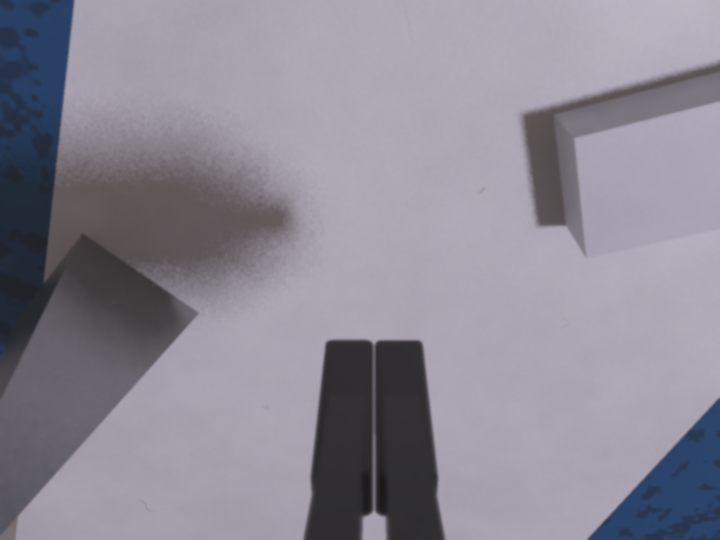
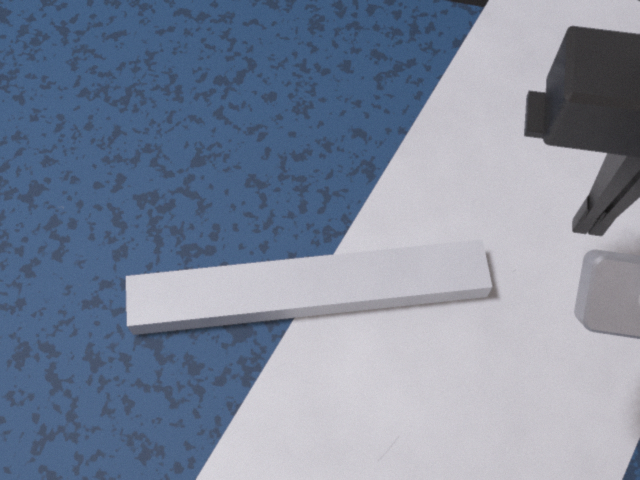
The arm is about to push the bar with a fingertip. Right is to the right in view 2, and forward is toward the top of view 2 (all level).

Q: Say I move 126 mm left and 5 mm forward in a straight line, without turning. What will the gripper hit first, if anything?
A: Nothing
